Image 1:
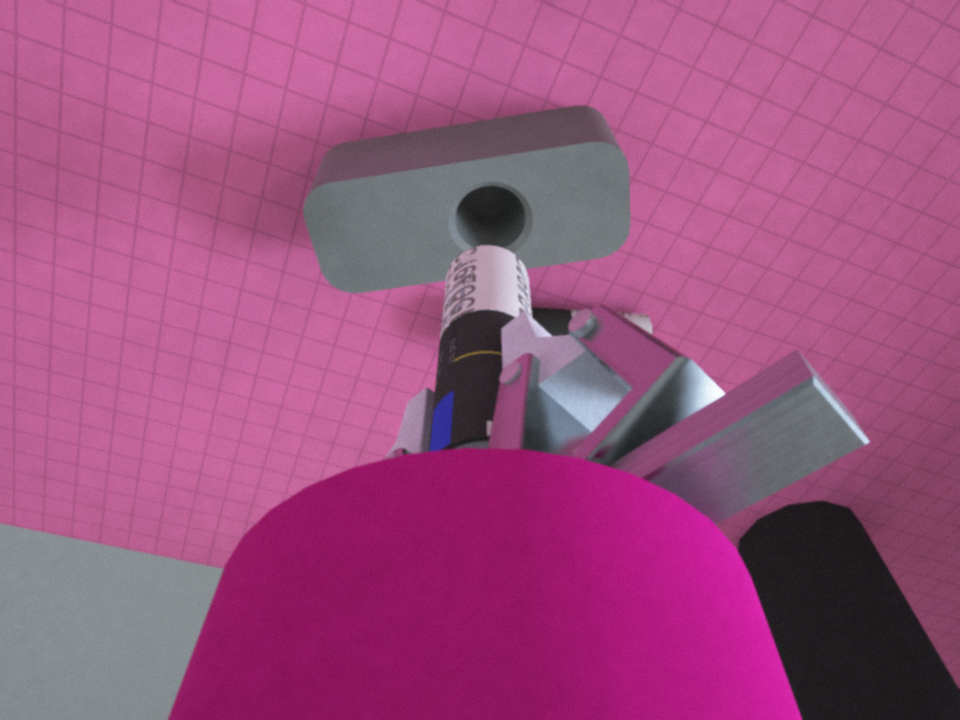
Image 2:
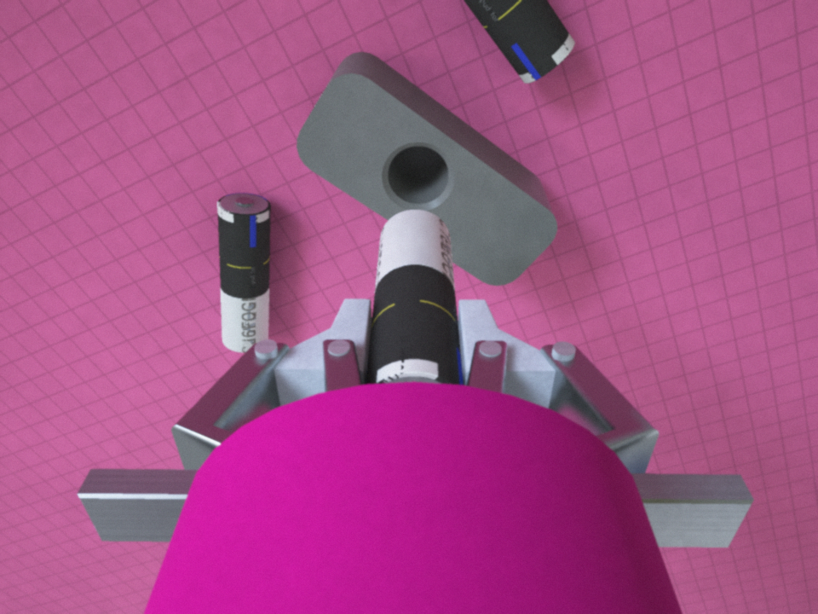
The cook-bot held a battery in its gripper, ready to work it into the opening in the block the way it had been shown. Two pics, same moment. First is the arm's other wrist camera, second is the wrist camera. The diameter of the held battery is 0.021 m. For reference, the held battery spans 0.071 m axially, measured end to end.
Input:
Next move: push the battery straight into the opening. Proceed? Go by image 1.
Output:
No. Tilt the battery's tail end 2° right, pivoting on its tip. Shift the battery 2 mm right and 3 mm away from the camera. Then guide it straight in.
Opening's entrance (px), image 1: (490, 222)
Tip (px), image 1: (487, 281)
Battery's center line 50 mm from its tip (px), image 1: (486, 407)
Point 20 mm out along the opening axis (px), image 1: (493, 253)
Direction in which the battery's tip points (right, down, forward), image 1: [0.01, -0.59, 0.81]
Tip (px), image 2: (415, 240)
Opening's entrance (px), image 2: (418, 178)
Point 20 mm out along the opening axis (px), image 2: (416, 201)
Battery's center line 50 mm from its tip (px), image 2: (414, 348)
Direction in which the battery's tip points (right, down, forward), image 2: [0.01, -0.59, 0.81]
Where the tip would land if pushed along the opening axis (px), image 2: (417, 187)
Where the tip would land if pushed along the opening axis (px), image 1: (482, 214)
